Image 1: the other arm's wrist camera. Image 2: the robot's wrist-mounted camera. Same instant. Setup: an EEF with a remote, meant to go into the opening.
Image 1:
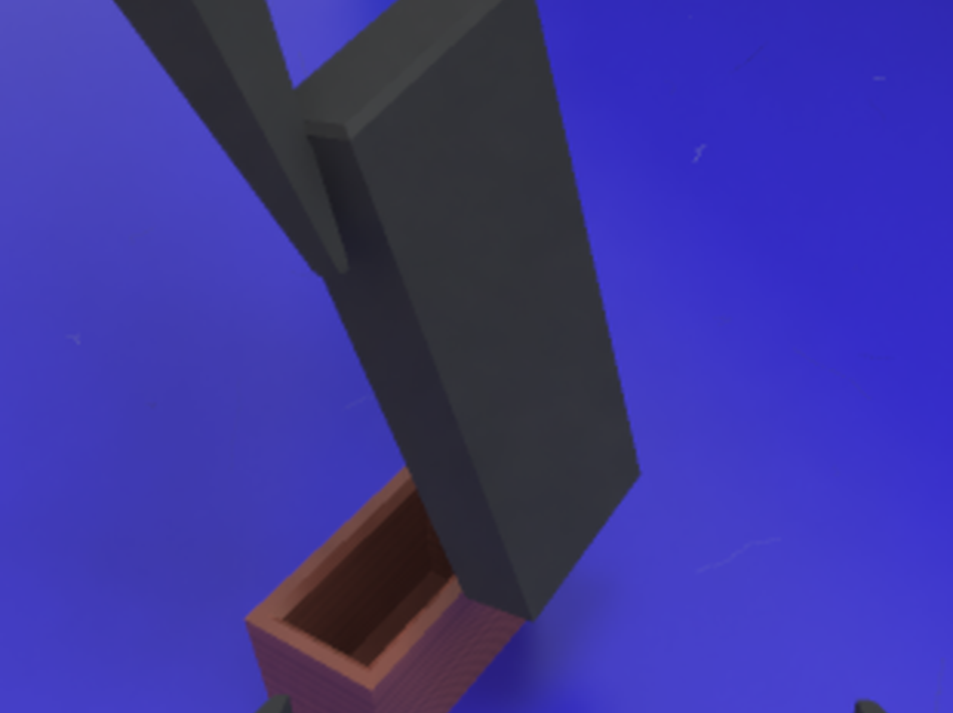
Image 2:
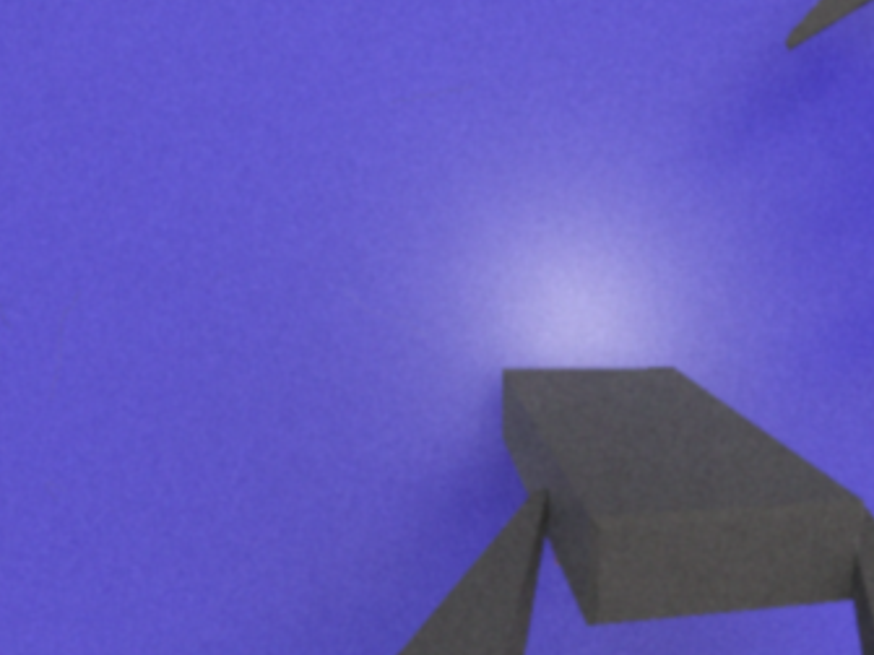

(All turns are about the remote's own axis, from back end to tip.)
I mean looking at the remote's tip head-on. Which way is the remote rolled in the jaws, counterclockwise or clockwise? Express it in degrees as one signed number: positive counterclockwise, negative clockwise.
3
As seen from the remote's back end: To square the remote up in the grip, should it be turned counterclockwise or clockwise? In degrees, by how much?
3 degrees counterclockwise
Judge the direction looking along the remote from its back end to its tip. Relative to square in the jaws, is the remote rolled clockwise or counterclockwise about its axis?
clockwise
